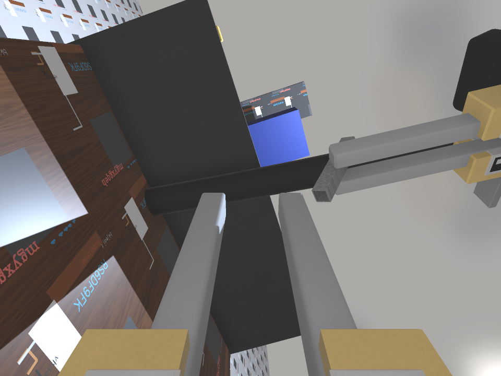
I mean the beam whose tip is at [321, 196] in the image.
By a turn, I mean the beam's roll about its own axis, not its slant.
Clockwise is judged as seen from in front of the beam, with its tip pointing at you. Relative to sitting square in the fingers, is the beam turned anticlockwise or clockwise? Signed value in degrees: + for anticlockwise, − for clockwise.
17

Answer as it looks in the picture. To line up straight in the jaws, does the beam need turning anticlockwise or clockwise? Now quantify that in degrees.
17° clockwise
